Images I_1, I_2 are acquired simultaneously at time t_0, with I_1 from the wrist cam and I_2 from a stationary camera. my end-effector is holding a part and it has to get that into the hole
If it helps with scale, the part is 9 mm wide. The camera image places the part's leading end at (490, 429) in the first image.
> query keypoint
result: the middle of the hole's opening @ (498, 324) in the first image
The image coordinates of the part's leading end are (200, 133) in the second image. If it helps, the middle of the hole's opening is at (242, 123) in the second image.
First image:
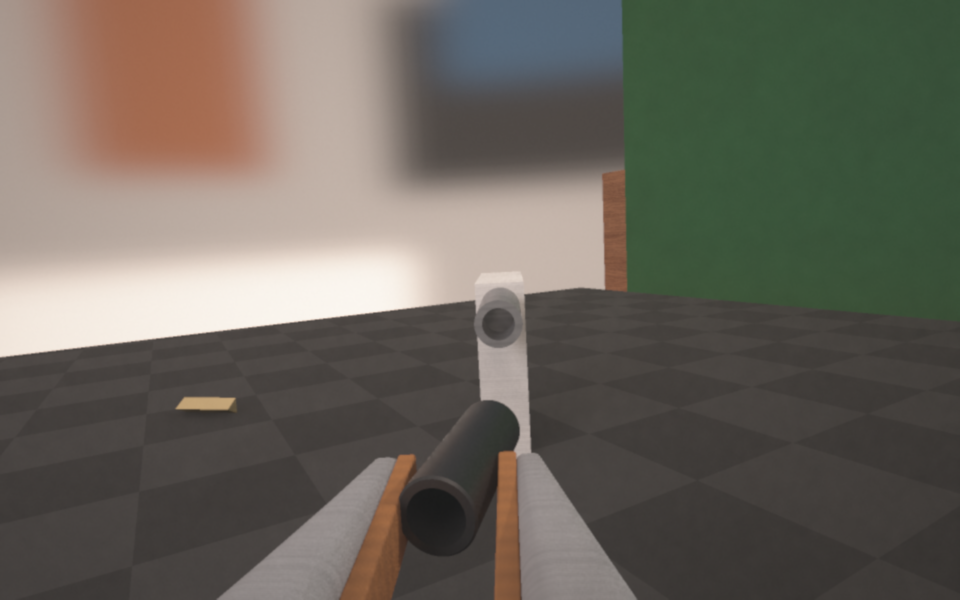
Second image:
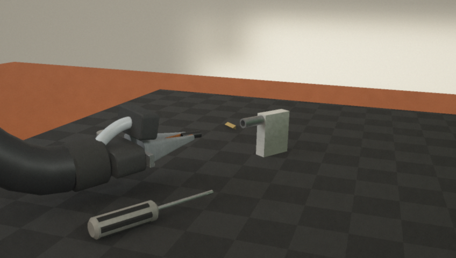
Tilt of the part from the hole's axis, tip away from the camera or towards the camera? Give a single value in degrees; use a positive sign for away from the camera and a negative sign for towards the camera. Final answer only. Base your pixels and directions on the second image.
-10.2
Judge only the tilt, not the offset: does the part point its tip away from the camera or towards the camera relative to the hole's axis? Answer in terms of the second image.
towards
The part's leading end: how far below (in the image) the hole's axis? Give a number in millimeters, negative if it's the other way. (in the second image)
3.2
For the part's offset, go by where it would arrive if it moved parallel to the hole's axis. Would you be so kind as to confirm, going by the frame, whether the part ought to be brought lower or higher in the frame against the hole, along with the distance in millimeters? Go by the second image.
Higher, 3.2 mm
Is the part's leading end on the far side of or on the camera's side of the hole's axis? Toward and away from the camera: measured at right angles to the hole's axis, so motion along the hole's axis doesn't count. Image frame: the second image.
far side
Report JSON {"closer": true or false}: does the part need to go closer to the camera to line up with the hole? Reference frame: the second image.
{"closer": true}
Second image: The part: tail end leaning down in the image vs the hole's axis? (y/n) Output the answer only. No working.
no
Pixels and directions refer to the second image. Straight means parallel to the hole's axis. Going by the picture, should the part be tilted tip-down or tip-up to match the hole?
tip-up
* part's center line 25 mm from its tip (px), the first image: (439, 512)
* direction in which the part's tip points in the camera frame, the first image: [0.23, -0.14, 0.96]
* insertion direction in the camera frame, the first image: [0.04, -0.13, 0.99]
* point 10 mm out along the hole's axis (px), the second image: (237, 124)
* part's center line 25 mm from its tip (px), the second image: (182, 136)
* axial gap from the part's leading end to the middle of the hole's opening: 74.6 mm
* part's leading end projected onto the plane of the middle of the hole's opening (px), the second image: (242, 125)
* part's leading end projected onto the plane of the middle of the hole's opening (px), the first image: (498, 336)
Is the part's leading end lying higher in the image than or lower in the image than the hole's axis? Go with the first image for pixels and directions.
lower
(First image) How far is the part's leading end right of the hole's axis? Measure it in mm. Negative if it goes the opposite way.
0.1
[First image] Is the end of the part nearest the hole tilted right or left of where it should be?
right
